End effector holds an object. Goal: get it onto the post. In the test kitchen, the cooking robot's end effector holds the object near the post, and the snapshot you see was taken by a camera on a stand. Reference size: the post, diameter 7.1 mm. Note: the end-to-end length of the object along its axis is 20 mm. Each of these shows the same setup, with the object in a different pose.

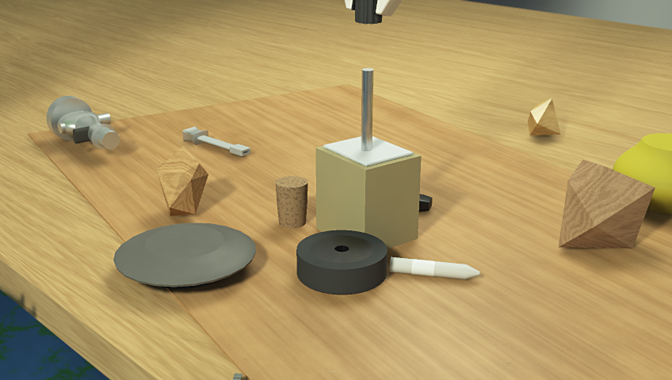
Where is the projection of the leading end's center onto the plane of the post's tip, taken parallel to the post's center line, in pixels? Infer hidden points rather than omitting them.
(367, 69)
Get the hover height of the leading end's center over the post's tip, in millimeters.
28.6

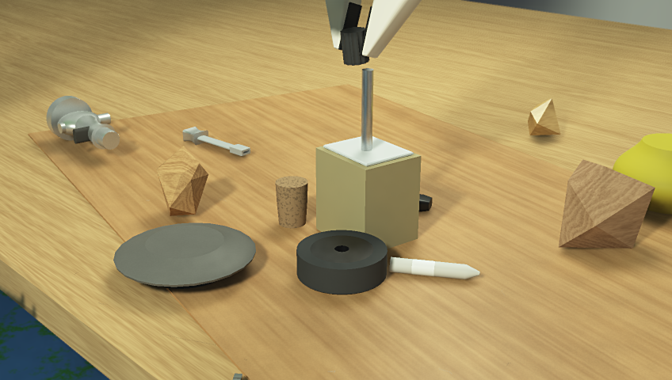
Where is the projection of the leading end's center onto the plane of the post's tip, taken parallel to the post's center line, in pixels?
(356, 66)
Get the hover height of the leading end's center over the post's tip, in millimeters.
2.9

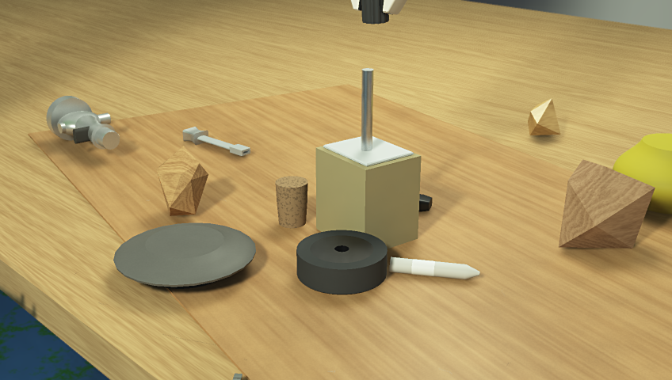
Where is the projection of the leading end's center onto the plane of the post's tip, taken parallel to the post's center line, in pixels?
(374, 68)
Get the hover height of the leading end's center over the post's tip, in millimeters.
28.6
